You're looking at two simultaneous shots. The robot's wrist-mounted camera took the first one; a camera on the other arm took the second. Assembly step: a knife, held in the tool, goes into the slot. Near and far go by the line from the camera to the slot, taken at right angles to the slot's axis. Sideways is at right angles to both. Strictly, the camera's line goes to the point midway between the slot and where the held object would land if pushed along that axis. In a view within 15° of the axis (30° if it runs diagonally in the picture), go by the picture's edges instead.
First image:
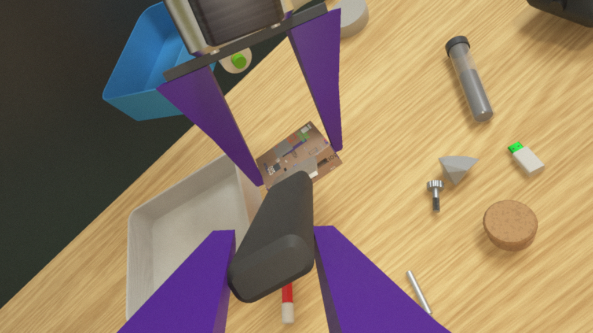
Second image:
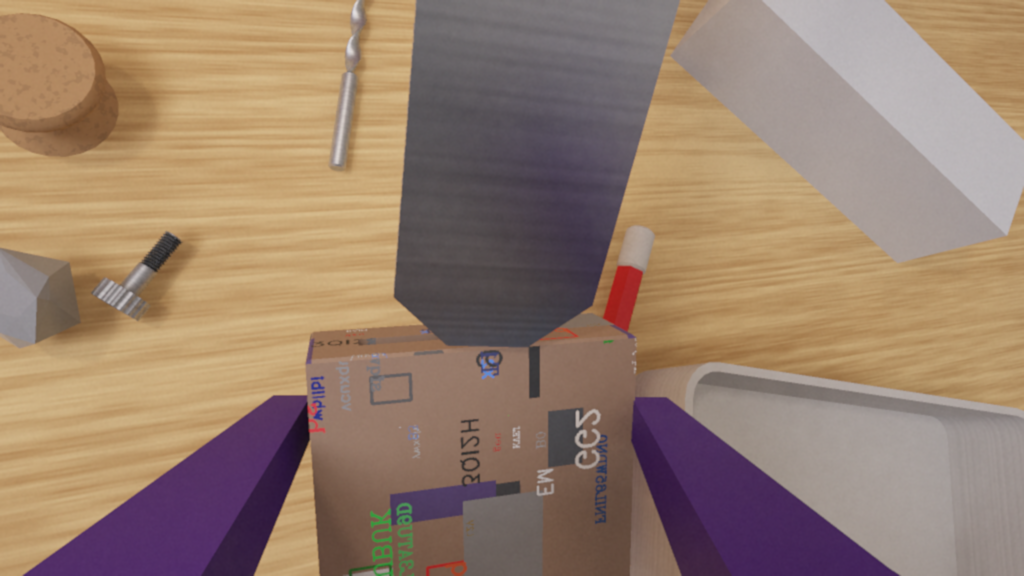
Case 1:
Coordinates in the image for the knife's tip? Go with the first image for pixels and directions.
(296, 165)
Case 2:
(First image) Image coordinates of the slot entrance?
(308, 173)
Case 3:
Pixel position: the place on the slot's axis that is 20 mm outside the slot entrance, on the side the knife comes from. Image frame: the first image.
(317, 189)
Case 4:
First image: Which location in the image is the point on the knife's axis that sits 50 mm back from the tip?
(292, 182)
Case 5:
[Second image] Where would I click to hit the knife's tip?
(487, 344)
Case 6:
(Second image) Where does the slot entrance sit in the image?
(454, 335)
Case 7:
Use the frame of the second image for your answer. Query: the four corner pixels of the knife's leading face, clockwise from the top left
(446, 341), (525, 343), (527, 347), (446, 345)
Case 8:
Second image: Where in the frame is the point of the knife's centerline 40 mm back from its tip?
(541, 49)
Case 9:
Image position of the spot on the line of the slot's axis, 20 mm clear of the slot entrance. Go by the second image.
(450, 204)
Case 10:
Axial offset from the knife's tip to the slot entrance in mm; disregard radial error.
0.8 mm
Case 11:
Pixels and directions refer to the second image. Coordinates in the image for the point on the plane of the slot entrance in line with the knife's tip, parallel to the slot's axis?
(487, 350)
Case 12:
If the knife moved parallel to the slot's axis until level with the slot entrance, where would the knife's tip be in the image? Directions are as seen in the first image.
(296, 165)
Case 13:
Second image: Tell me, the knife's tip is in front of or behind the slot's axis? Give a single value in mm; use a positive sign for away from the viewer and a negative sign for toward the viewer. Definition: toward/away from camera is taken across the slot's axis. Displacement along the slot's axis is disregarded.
-8.9
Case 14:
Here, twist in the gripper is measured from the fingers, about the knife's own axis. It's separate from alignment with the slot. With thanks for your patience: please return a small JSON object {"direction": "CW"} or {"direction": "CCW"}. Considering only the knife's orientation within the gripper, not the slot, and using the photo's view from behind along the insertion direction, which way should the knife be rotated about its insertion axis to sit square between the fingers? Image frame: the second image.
{"direction": "CW"}
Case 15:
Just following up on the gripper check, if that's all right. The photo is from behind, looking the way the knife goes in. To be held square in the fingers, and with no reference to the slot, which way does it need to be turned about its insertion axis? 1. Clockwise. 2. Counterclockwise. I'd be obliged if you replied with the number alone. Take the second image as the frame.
1
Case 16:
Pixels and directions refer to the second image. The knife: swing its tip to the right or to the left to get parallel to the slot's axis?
Right
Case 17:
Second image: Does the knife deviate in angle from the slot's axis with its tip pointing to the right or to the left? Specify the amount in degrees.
Left, 8 degrees
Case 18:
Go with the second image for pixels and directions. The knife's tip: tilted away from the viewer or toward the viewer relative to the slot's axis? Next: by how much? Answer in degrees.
Away, 23 degrees
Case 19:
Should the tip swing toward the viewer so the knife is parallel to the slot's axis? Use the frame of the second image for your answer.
Yes
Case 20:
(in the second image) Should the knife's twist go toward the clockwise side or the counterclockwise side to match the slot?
counterclockwise
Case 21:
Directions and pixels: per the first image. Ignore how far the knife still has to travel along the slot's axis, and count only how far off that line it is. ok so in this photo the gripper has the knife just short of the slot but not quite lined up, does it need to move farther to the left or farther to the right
farther to the right
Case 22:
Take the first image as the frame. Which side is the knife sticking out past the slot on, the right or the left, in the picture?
left
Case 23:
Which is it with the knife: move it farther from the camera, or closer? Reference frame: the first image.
Move it farther from the camera, 9.3 mm.
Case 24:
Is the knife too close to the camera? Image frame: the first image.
Yes.
